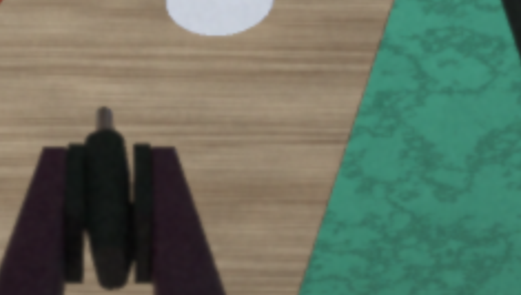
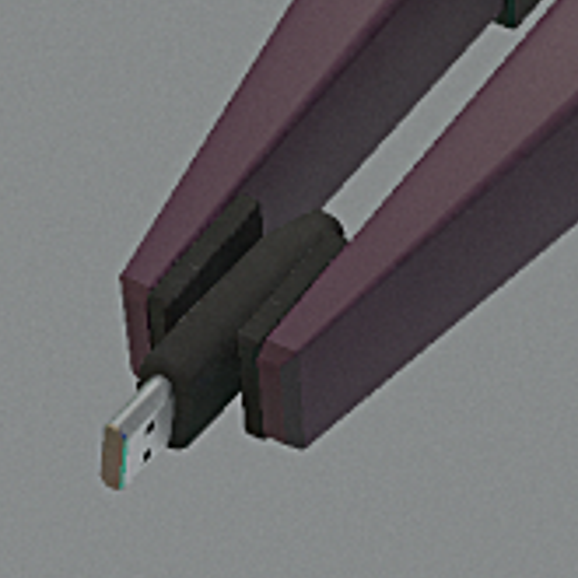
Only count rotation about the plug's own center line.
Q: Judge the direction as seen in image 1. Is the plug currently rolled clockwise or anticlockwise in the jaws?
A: Anticlockwise
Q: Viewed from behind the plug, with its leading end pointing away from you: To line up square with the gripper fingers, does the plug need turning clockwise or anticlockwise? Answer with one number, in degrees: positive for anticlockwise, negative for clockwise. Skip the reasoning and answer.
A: -9
